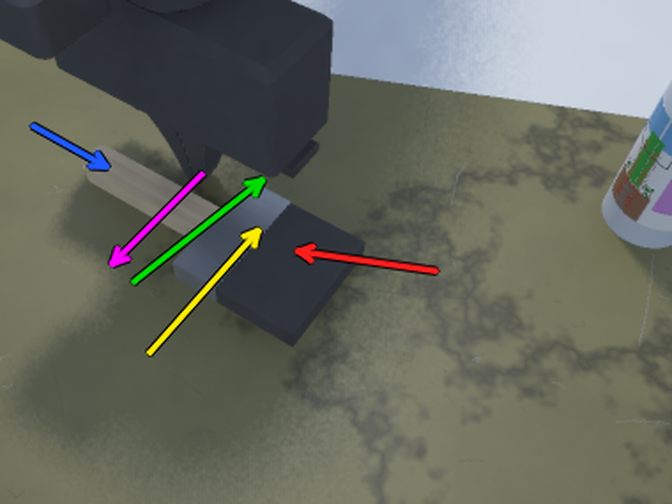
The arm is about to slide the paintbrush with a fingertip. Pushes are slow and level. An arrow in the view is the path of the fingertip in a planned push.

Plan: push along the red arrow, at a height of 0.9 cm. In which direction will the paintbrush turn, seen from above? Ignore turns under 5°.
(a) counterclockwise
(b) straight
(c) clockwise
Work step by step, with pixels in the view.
The push goes from (435, 271) to (298, 251).
In the view, it goes mostly left.
The center of mass is at (231, 237).
The push's line passes through the center of mass.
Pushing left, through the center of mass, slides it with almost no turn.
Answer: b
